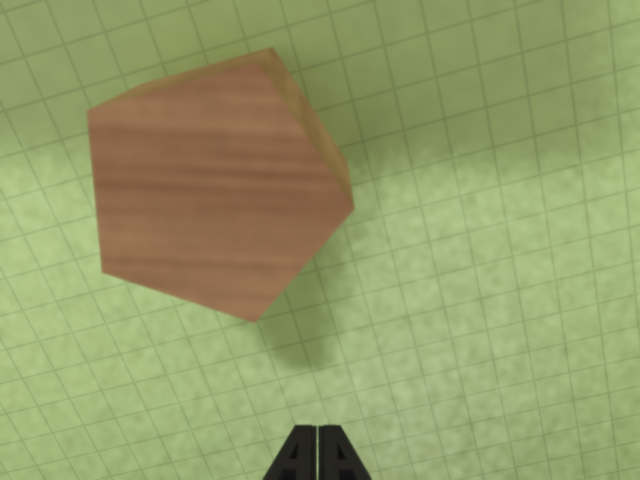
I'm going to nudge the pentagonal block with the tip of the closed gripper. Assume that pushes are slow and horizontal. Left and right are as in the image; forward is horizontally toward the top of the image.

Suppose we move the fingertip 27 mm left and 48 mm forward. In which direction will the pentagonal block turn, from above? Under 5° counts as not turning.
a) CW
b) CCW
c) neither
a
